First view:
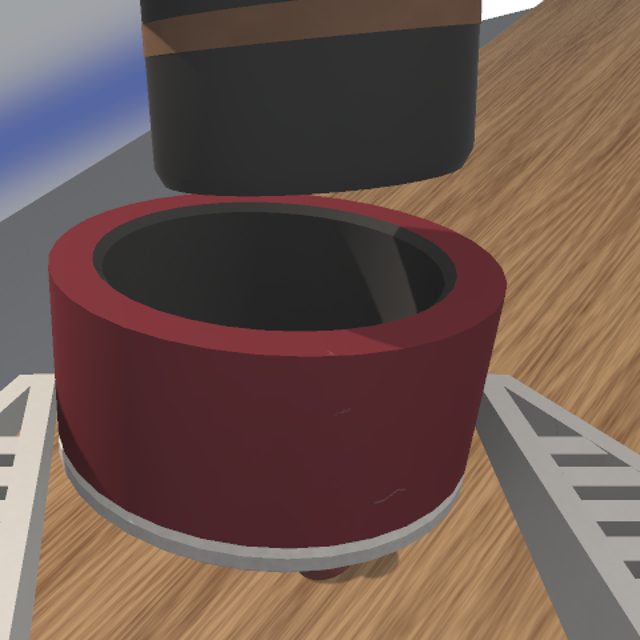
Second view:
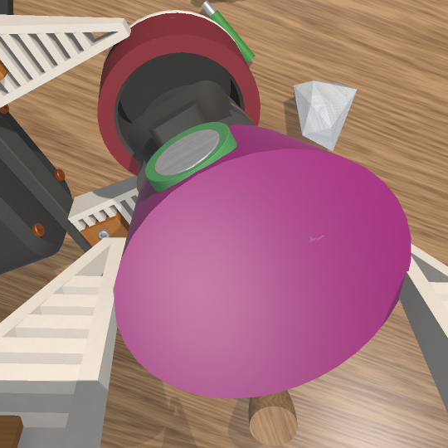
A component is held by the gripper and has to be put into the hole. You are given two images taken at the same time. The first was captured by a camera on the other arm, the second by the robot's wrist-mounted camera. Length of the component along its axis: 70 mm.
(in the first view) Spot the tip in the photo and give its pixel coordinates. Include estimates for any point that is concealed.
(308, 170)

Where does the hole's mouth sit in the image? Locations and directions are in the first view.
(269, 253)

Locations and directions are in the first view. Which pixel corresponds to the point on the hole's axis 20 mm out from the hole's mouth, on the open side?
(284, 55)

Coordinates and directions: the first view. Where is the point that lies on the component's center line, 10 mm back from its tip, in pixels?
(305, 67)

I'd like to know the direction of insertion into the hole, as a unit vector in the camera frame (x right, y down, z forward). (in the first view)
[0.00, 0.88, 0.47]

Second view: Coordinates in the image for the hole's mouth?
(179, 117)

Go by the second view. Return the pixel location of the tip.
(191, 139)

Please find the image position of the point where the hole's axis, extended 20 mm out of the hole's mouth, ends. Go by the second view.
(185, 152)

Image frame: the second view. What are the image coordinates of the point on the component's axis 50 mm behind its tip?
(236, 230)

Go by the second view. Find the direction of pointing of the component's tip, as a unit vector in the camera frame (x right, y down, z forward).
[-0.16, -0.49, 0.85]

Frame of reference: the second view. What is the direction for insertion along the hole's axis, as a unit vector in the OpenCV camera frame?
[-0.08, -0.62, 0.78]

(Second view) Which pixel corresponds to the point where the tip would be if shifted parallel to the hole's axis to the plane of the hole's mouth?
(188, 125)

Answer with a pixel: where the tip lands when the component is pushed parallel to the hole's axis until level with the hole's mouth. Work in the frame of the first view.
(300, 250)

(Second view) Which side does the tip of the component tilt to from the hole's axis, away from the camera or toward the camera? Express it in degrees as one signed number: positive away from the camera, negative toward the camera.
7

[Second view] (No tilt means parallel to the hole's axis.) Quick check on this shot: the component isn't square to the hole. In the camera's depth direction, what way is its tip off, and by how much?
Away from the camera, 7°

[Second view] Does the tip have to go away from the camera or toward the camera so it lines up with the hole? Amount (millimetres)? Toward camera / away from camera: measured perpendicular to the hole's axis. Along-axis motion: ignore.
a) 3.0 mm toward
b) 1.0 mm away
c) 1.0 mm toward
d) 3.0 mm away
a

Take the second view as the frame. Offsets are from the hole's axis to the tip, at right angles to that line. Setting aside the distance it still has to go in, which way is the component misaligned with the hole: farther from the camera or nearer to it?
Farther

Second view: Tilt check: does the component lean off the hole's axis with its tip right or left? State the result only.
Left

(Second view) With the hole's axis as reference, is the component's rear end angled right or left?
Right

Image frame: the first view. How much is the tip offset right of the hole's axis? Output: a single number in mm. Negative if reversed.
3.2

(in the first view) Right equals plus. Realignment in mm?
-3.2 mm
